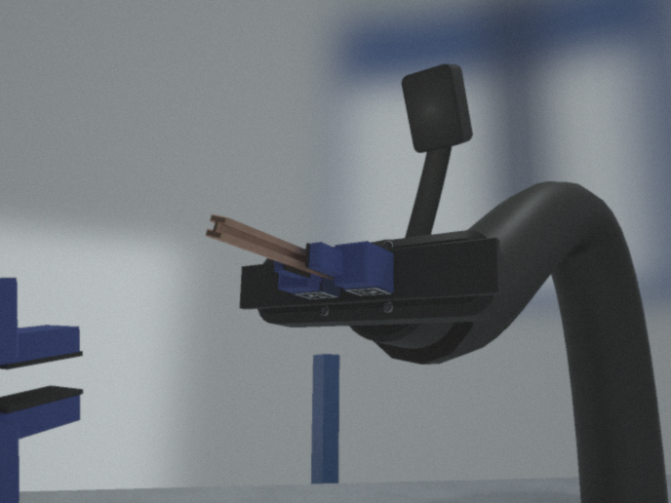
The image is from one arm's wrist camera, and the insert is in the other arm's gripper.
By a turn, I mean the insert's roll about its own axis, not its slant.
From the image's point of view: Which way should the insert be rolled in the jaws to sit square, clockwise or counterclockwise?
counterclockwise
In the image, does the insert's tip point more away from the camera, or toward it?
toward
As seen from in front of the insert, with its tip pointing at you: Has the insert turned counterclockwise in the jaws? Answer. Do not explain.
no
